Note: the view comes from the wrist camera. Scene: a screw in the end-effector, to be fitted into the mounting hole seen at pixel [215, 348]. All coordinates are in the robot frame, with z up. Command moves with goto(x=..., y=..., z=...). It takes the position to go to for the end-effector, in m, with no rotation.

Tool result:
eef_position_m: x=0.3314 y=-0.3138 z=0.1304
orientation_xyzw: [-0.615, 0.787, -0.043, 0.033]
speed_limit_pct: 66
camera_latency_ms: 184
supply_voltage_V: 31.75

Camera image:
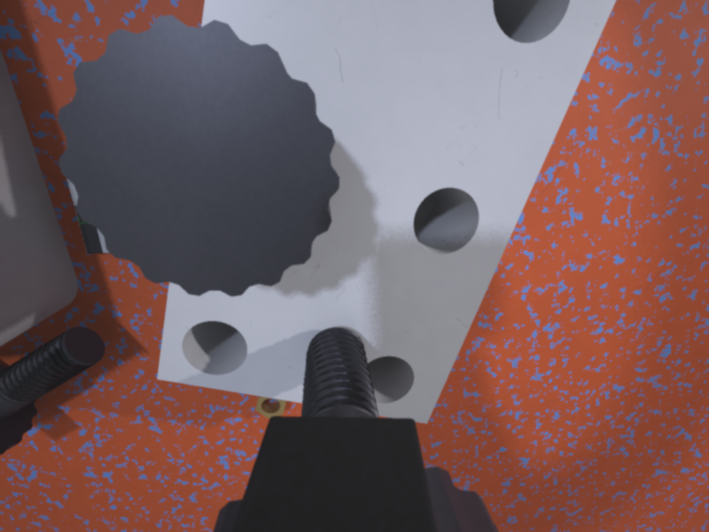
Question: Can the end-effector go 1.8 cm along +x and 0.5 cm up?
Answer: goto(x=0.3494, y=-0.3138, z=0.1354)
